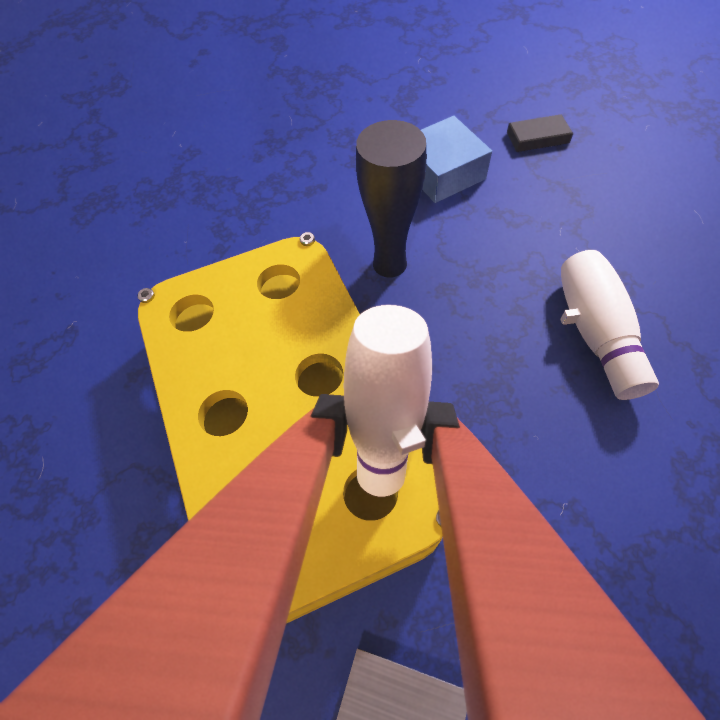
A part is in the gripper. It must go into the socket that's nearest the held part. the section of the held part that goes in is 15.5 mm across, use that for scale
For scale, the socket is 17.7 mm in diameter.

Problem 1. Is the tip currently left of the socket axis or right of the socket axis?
right

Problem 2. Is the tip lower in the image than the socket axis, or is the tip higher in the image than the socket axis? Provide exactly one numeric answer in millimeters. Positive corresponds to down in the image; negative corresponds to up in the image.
-4.6

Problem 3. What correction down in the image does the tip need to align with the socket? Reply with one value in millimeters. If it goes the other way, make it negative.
4.6

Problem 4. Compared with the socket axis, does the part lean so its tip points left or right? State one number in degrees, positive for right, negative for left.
-2.9

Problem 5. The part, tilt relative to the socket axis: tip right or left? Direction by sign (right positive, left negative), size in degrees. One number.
-2.9

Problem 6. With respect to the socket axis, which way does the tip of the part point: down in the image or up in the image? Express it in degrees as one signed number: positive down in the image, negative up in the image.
16.6

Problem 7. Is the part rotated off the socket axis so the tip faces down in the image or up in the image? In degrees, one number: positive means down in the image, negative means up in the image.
16.6

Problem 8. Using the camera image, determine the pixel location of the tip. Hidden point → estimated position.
(380, 476)

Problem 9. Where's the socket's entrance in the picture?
(370, 492)

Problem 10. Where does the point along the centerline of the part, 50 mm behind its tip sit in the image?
(388, 366)

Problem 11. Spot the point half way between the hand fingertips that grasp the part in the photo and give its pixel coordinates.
(384, 417)

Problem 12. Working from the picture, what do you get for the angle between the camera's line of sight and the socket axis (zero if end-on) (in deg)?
14.2°

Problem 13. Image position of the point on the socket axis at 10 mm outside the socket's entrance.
(369, 484)

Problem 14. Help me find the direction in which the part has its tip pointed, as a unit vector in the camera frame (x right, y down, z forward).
[-0.01, 0.71, 0.70]

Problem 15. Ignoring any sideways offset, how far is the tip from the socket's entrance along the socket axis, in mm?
Hard to tell when looking along the axis: roughly 0 to 14 mm. A side view would settle it.

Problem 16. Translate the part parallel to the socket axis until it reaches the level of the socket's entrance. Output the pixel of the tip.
(381, 478)

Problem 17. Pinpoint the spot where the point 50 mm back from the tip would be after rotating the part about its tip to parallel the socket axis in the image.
(379, 416)
